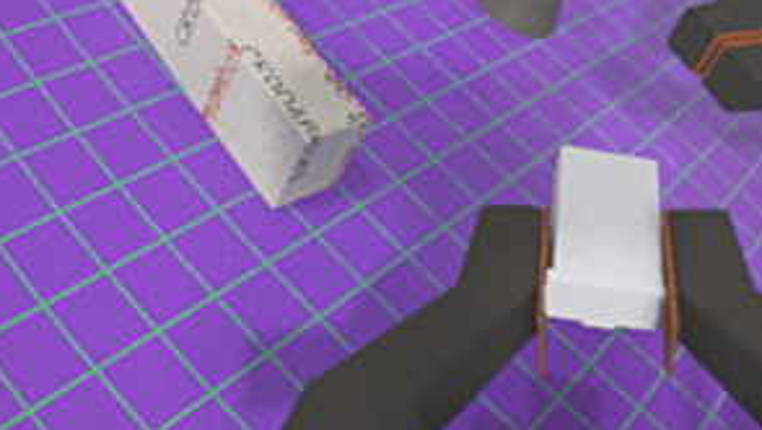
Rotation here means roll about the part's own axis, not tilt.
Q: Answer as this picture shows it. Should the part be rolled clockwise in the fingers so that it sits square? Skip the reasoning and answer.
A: No
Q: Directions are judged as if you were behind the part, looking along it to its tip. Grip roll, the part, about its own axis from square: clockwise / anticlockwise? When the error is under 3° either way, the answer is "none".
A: Clockwise
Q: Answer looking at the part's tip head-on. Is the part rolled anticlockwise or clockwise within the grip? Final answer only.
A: Anticlockwise
